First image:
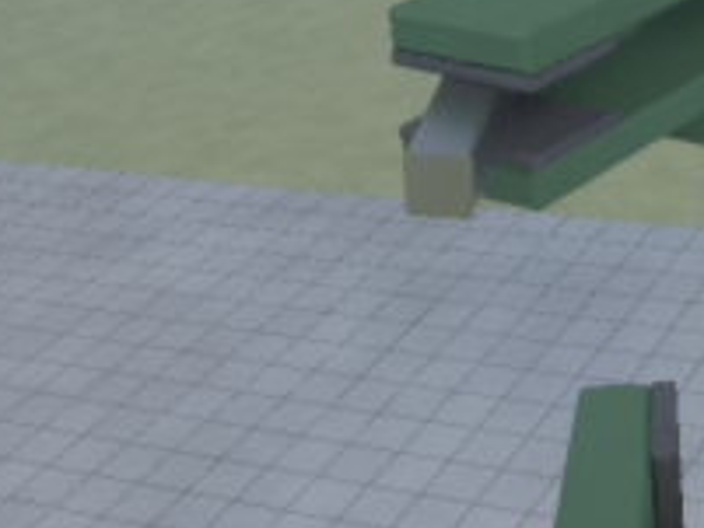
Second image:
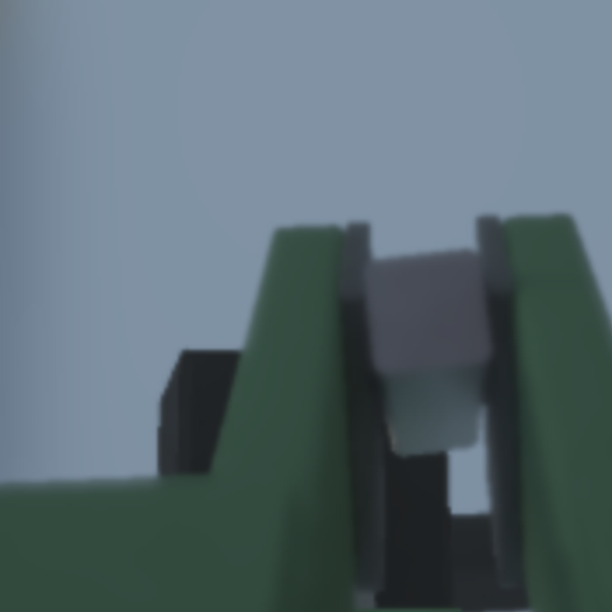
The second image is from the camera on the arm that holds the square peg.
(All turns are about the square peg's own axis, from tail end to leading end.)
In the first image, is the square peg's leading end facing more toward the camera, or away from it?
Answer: Toward
